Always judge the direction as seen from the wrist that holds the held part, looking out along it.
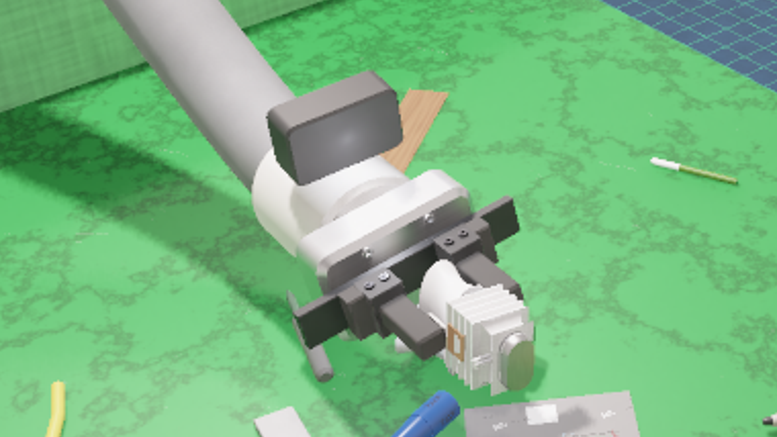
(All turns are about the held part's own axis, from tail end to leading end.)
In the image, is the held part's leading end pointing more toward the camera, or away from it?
toward
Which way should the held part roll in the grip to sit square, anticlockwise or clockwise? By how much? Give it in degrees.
clockwise, 15.8°
